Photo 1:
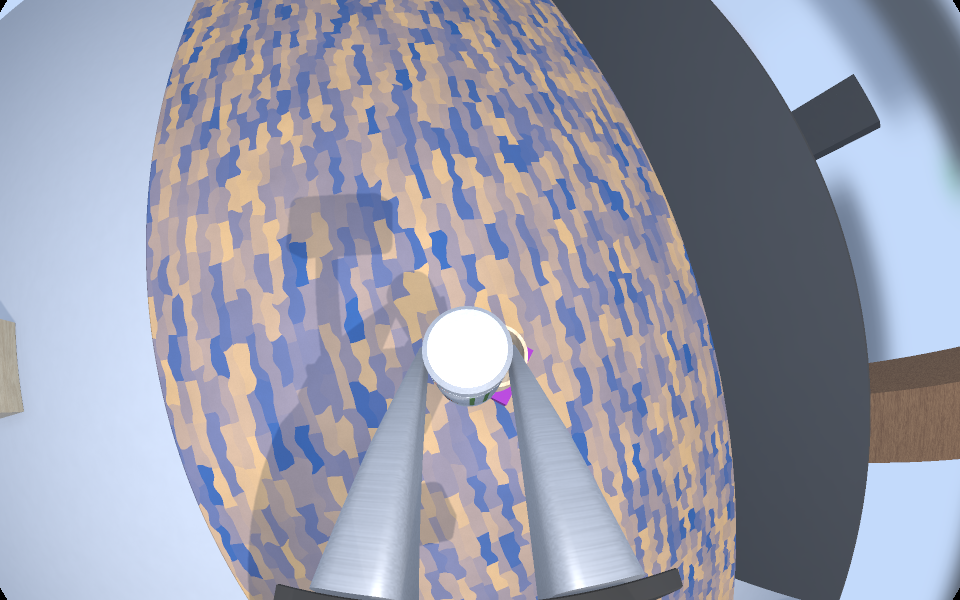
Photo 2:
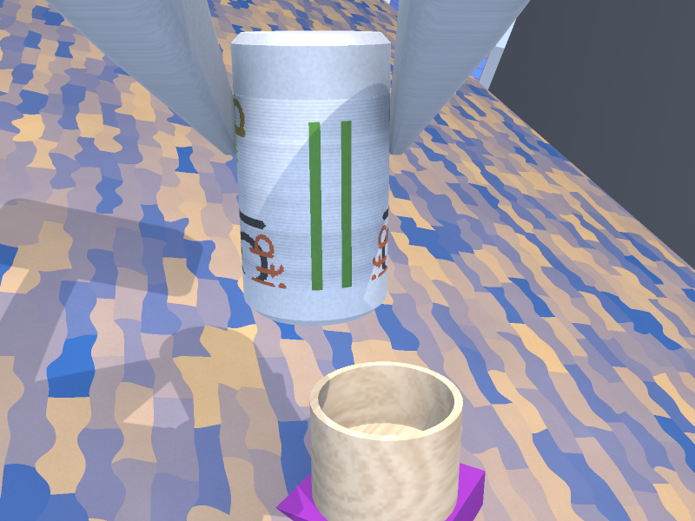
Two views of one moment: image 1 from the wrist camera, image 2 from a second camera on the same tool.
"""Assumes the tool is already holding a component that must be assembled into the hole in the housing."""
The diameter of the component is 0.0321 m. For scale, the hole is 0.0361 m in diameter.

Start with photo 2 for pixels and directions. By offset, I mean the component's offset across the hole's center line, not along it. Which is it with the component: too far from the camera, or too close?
Too close to the camera, 17.7 mm.
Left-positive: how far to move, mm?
-17.1 mm
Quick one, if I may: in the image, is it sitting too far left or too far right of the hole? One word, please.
left
